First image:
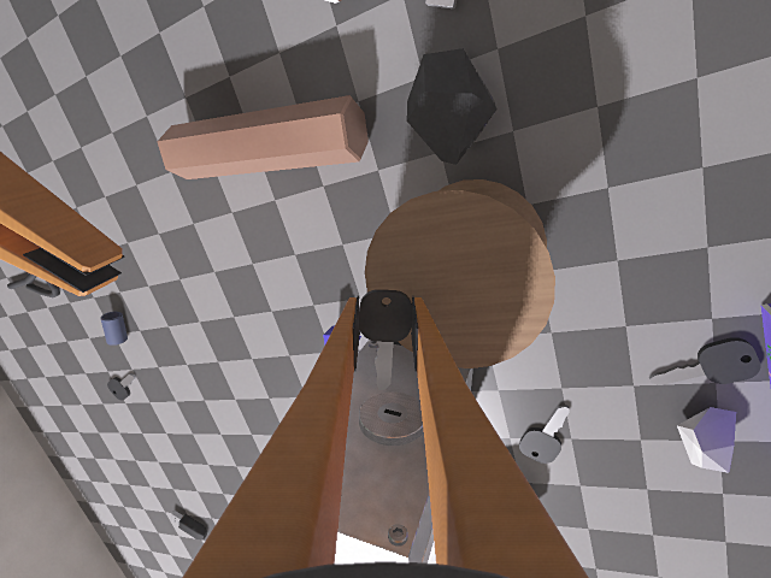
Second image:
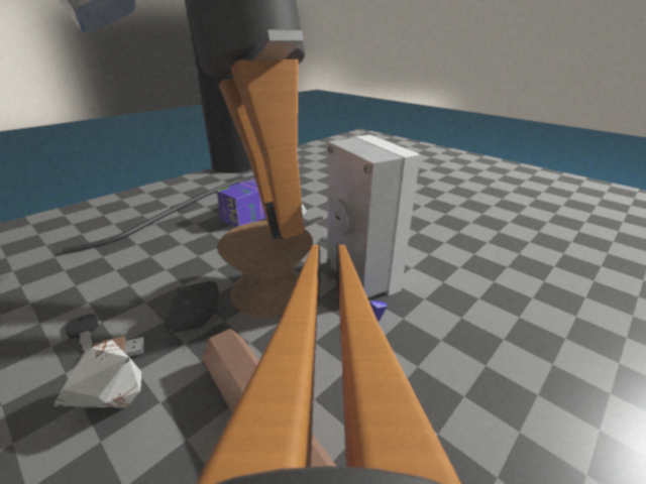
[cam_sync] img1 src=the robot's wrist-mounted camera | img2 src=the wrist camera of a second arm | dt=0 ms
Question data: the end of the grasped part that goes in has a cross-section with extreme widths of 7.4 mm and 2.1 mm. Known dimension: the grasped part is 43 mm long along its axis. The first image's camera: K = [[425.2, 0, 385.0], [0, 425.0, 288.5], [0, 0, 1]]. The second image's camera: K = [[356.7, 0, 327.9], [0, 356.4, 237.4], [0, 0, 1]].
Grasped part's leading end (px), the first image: (381,388)
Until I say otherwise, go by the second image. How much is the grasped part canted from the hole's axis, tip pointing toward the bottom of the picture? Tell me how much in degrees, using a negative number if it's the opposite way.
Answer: -7
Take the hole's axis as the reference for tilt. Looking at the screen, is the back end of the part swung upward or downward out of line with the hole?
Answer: downward
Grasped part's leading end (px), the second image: (322,217)
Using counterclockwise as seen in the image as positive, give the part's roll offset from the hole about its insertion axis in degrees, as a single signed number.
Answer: 21
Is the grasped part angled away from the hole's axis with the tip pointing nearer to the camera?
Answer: Yes
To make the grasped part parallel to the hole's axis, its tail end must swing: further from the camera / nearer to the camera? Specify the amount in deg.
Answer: 4° nearer
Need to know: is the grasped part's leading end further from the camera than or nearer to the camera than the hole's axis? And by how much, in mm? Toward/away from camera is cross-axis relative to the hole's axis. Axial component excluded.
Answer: 5.5 mm nearer
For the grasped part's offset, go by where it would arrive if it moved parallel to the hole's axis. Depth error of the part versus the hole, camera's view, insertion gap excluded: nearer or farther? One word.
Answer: nearer
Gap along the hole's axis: 16.4 mm
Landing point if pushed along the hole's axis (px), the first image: (381,419)
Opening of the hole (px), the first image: (392,412)
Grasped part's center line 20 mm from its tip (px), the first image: (384,345)
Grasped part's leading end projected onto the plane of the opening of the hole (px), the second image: (339,213)
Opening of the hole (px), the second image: (337,217)
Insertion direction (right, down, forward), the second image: [0.87, -0.24, 0.43]
